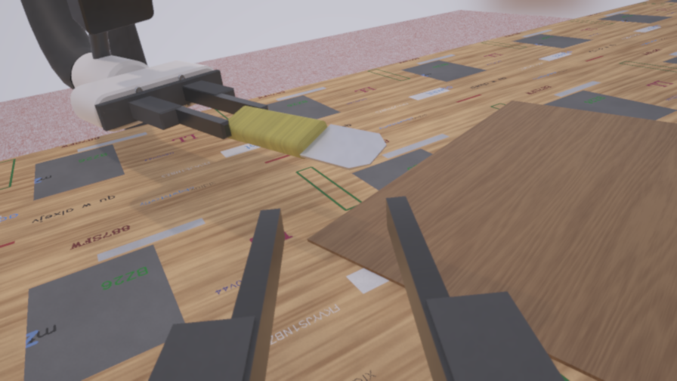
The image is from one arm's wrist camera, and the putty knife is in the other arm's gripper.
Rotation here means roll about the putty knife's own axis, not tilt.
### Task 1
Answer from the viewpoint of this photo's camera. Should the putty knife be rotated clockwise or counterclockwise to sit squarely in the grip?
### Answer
clockwise
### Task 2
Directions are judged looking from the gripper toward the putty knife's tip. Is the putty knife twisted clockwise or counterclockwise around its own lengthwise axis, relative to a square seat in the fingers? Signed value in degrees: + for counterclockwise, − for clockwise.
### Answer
-18.5
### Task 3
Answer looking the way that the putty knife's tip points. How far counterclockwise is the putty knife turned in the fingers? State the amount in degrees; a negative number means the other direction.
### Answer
-18.5
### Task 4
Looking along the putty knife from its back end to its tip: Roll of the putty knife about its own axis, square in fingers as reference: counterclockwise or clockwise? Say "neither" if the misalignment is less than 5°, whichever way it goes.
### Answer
clockwise
